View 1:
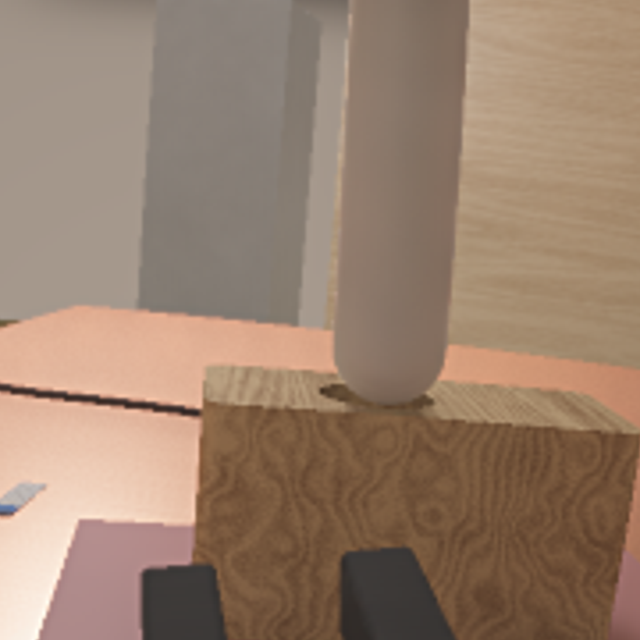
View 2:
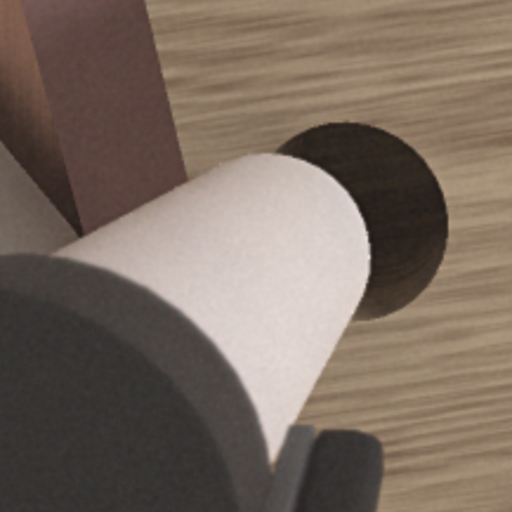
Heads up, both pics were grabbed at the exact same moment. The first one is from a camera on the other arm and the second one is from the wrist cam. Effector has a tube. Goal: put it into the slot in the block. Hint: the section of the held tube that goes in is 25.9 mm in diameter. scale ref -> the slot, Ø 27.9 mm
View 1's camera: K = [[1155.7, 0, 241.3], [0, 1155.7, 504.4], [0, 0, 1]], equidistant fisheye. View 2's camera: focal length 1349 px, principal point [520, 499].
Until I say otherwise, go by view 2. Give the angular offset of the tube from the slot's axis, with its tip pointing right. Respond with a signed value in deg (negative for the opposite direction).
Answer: 1.0
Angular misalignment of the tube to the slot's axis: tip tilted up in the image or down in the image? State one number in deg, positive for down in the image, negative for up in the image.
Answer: 1.5
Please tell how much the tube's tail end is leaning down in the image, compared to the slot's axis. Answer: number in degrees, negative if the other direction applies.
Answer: -1.5
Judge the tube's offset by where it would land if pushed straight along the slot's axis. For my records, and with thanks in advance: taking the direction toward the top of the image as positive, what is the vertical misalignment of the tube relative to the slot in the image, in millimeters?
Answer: -1.9 mm
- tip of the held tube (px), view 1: [385, 402]
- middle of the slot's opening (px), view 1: [377, 395]
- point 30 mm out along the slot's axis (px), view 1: [389, 268]
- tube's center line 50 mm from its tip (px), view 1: [400, 182]
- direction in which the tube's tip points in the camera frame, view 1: [-0.04, 0.95, 0.30]
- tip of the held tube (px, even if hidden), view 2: [287, 238]
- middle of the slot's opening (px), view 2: [349, 224]
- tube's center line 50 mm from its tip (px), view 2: [210, 315]
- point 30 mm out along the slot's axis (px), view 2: [323, 269]
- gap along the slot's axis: 0.2 mm
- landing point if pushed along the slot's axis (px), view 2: [287, 238]
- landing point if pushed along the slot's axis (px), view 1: [385, 403]
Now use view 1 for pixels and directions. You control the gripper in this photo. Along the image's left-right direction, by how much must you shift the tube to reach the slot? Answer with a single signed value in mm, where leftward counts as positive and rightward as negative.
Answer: +2.0 mm
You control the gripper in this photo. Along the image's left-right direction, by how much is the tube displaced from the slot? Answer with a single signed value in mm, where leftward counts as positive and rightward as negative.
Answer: -2.0 mm
